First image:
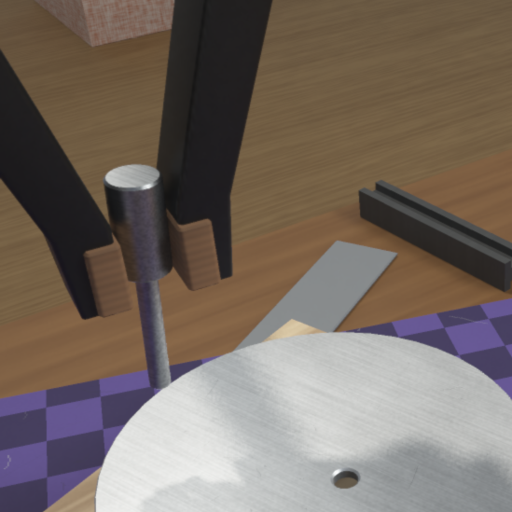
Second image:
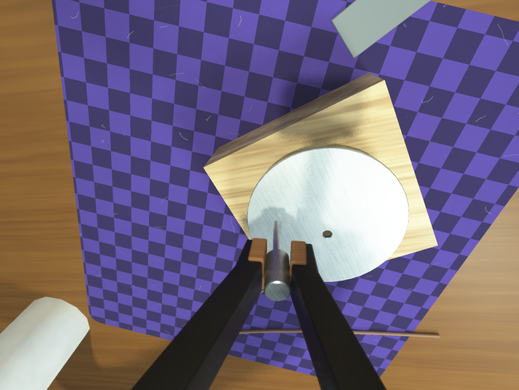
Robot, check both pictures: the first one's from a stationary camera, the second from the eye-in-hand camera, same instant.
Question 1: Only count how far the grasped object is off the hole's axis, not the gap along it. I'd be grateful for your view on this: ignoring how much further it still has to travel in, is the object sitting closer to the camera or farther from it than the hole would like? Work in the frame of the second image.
closer

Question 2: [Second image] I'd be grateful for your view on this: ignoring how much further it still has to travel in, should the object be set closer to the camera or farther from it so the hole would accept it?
farther

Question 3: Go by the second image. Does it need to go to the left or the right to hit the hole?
right

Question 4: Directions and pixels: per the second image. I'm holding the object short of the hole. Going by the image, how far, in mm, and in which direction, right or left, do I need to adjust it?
29.2 mm, right

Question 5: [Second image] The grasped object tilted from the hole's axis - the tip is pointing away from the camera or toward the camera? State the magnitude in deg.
Toward, 0.4°
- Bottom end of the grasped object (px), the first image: (160, 384)
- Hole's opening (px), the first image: (345, 478)
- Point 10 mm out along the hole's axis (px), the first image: (342, 445)
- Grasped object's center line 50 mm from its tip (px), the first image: (132, 175)
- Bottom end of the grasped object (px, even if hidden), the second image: (277, 223)
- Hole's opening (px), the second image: (327, 234)
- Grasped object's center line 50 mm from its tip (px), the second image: (277, 292)
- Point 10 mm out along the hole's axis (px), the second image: (328, 244)
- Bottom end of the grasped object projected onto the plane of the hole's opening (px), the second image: (280, 201)
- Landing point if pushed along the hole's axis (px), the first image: (178, 467)

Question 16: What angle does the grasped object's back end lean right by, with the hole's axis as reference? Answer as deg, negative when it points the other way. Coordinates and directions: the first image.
3.5

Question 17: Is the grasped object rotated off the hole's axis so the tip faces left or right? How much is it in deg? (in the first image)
Left, 3.5°

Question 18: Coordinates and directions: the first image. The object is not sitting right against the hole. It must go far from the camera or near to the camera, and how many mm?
Near to the camera, by 13.5 mm.

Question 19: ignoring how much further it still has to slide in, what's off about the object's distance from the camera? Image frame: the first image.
it's too far
